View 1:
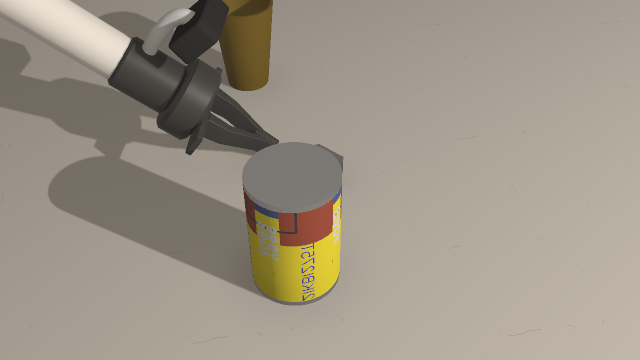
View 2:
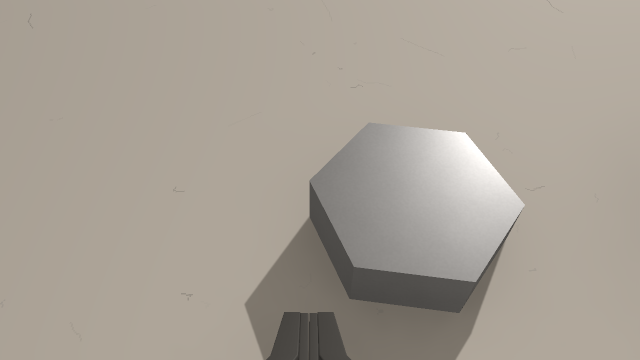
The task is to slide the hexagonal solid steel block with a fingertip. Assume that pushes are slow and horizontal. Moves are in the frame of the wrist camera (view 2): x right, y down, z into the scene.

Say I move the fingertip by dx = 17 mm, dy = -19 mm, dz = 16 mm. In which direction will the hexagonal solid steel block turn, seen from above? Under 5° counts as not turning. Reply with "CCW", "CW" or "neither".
neither

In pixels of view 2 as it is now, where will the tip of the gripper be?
(369, 257)
